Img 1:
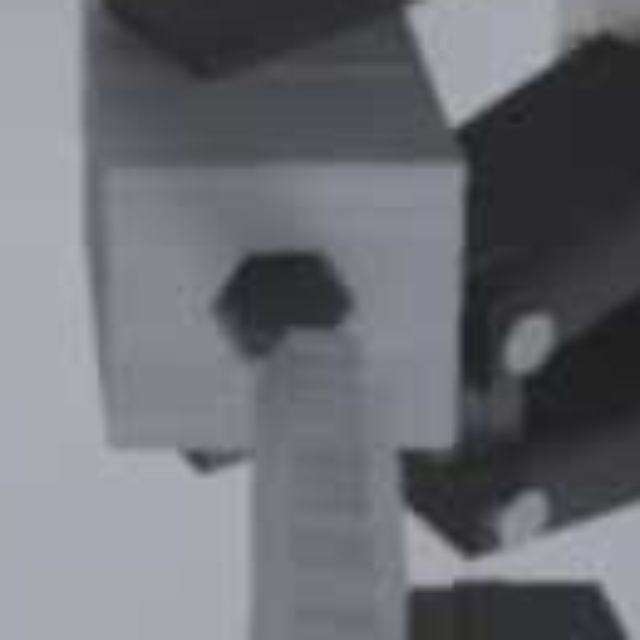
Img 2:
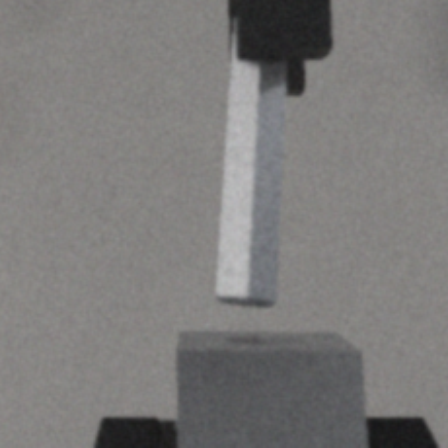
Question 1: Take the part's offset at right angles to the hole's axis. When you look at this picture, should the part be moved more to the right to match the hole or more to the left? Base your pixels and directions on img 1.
left

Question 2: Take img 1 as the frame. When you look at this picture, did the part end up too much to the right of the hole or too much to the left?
right

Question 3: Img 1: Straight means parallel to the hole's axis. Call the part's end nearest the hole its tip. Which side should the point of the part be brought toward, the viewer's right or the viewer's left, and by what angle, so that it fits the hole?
The viewer's left, 7°

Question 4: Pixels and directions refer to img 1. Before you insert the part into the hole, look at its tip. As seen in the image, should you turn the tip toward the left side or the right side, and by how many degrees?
The left side, 7 degrees

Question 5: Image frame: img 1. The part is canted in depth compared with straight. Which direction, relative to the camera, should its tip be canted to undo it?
Toward the camera

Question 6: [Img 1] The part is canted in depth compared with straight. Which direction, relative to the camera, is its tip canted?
Away from the camera

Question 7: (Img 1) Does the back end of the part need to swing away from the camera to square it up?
Yes

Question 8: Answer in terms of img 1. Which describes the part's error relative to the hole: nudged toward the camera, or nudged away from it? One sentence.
It's nudged away from the camera.

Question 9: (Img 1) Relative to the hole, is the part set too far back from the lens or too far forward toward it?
Too far back from the lens, 2 mm.
